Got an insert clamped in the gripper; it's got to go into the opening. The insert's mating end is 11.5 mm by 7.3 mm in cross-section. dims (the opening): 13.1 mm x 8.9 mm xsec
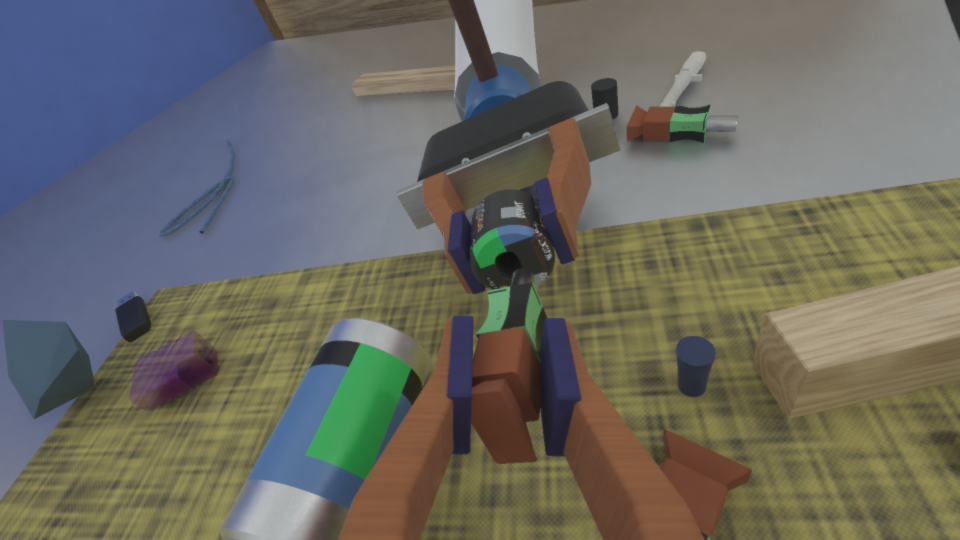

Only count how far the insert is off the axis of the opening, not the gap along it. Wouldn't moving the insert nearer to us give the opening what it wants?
No

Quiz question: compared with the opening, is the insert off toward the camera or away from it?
Toward it

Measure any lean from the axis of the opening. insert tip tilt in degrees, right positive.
10

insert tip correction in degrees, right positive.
-10

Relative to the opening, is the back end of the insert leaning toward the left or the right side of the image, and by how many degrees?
Toward the left side, 10 degrees

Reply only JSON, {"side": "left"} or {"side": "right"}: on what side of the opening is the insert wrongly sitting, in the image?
{"side": "right"}

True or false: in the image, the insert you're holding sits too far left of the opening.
False

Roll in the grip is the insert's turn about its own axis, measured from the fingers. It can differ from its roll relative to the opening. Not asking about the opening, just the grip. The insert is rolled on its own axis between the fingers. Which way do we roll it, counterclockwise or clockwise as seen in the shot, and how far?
Clockwise, 24°

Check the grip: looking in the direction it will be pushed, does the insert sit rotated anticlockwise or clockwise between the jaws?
It sits rotated anticlockwise between the jaws.
